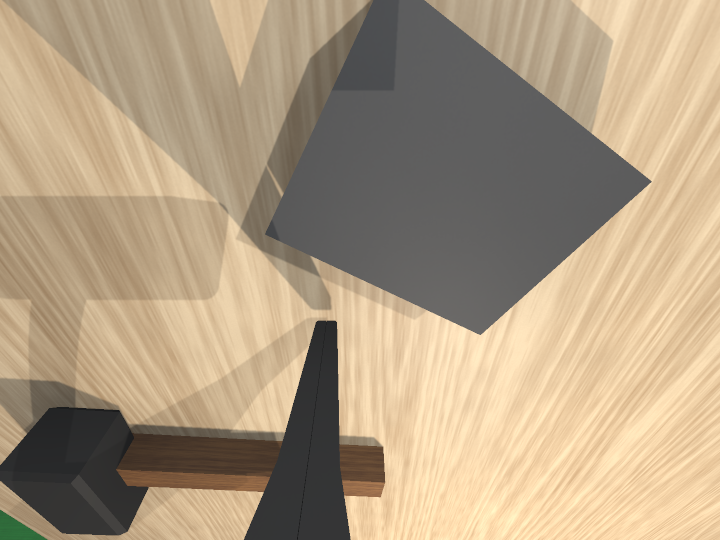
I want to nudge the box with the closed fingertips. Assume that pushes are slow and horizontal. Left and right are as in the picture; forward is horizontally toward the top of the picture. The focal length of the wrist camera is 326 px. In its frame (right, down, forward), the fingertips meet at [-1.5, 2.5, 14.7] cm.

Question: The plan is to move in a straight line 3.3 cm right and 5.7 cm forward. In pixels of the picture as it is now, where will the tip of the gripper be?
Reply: [410, 208]

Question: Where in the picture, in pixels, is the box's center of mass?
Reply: [437, 189]

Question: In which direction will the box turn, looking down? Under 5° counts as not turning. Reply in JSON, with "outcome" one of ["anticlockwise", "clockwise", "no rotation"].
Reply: {"outcome": "no rotation"}

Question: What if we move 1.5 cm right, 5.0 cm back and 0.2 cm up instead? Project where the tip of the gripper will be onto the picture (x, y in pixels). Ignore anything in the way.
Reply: [361, 394]

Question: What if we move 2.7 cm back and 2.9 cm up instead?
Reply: [324, 418]
